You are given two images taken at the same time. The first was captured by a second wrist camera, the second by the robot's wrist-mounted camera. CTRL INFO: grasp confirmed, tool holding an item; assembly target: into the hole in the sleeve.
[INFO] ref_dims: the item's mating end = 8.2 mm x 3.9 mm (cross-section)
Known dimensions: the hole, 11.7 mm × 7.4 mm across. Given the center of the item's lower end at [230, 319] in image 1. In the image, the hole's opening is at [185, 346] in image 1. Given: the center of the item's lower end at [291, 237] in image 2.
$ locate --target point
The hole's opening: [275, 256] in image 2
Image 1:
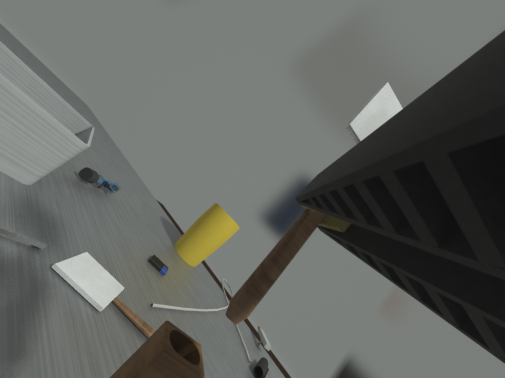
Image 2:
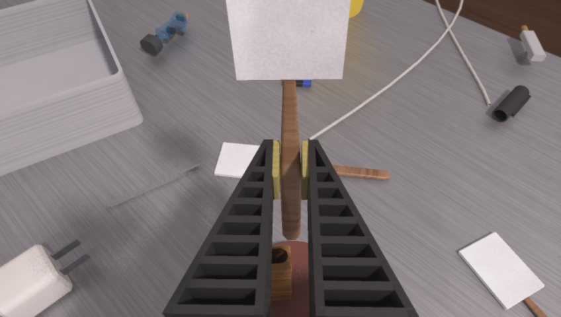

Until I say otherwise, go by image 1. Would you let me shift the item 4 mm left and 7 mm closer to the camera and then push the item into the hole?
Not yet. Tilt the item's tail end 3° right and 4° closer to the camera, pivoting on its leading end. Turn it 4° counterclockwise, as seen from its tail end. Then make that move, and guide it straight in.

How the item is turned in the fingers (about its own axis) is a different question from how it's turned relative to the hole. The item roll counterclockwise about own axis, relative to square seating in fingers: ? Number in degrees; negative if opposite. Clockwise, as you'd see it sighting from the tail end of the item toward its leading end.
0

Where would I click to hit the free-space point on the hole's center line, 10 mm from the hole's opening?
[213, 316]

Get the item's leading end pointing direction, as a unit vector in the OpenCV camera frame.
[-0.67, 0.67, -0.32]

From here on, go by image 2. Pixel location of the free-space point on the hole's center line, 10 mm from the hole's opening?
[274, 246]

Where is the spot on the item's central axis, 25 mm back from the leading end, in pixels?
[291, 205]

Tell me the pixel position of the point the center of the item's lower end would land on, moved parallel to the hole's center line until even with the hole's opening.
[291, 248]

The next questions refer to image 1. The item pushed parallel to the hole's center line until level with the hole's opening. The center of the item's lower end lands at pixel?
[203, 350]

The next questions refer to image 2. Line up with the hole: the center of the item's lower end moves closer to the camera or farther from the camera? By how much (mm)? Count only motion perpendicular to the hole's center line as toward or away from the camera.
4 mm closer

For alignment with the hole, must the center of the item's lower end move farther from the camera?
No
